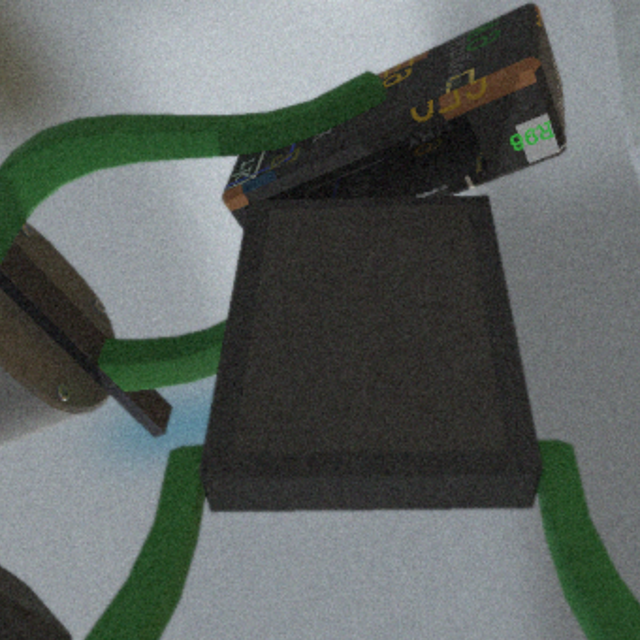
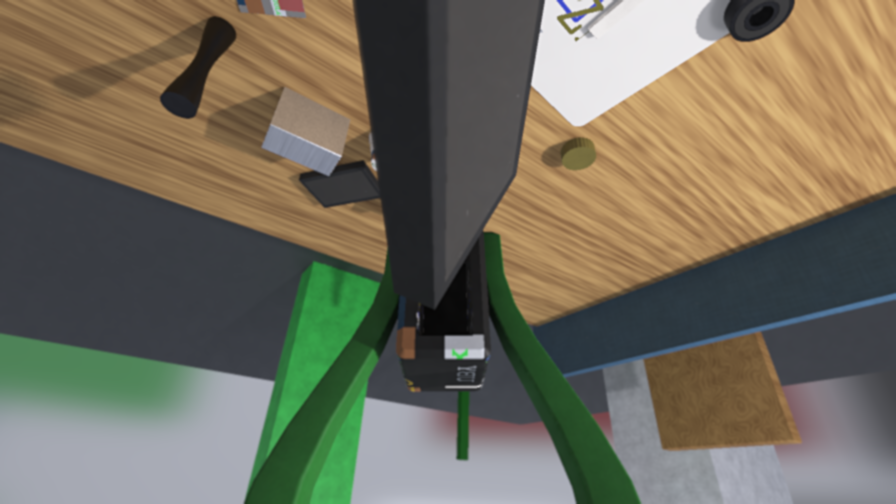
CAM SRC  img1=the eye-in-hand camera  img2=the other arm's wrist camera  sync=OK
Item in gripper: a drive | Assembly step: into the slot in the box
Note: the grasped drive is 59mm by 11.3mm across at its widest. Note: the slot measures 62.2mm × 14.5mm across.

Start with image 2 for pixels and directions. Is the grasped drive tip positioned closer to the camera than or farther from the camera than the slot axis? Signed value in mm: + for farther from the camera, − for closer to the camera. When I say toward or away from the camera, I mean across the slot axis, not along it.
0.3
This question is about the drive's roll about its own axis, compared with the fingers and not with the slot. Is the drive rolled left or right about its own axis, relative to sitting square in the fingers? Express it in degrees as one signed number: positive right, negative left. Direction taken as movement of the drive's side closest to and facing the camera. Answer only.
0
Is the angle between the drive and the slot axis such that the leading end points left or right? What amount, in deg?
0 degrees
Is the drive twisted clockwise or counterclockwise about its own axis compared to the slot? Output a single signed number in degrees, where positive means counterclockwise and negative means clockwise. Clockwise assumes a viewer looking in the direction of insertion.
-26
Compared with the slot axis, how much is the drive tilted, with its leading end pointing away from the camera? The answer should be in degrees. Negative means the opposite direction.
-8
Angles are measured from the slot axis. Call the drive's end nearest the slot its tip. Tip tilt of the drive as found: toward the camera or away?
As found, the tip is tilted 8° toward the camera.
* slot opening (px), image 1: (360, 188)
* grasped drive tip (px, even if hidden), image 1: (368, 216)
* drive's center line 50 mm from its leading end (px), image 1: (369, 346)
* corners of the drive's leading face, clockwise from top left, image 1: (253, 202), (484, 196), (480, 230), (257, 235)
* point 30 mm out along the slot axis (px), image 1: (344, 262)
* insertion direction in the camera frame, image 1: [0.13, -0.79, 0.60]
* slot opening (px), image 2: (445, 238)
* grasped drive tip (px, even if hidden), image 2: (463, 228)
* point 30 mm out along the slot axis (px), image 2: (444, 163)
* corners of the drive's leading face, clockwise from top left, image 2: (485, 170), (512, 178), (433, 307), (399, 293)
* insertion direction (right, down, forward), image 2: [0.00, 0.57, 0.82]
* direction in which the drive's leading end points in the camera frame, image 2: [-0.01, 0.68, 0.74]
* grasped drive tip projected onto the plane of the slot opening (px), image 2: (463, 238)
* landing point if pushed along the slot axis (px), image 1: (370, 205)
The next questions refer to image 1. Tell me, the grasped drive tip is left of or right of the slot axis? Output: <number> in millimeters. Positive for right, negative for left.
3.4
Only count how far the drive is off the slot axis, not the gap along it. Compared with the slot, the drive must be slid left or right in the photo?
Left
